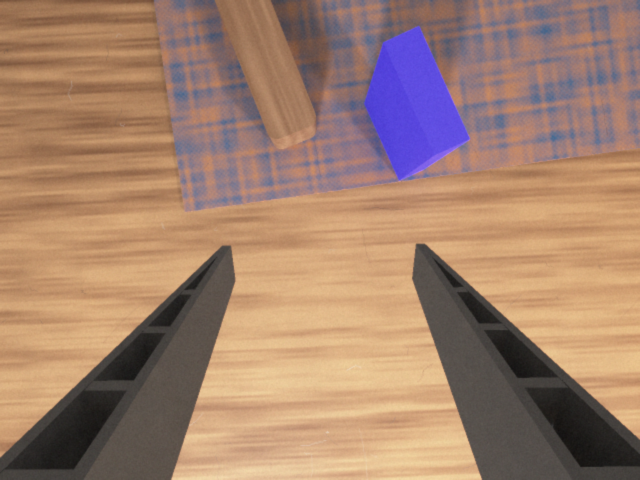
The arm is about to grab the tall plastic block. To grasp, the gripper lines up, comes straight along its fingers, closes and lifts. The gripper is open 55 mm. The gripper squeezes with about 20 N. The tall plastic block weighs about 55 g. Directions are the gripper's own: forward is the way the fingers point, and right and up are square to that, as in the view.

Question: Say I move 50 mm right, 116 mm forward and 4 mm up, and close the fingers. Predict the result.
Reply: It's held firmly, and lifts cleanly.

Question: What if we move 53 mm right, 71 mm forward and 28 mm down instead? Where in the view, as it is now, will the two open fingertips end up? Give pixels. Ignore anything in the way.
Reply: (374, 240) and (482, 239)

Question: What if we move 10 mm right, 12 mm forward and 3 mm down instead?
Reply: (270, 252) and (433, 250)

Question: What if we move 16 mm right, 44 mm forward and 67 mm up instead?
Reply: (287, 23) and (453, 20)

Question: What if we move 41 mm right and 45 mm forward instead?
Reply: (355, 208) and (488, 207)

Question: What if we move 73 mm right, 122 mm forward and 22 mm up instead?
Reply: (401, 124) and (496, 123)

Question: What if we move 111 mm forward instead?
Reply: (274, 168) and (370, 167)

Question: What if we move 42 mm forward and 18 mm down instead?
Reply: (259, 252) and (387, 251)
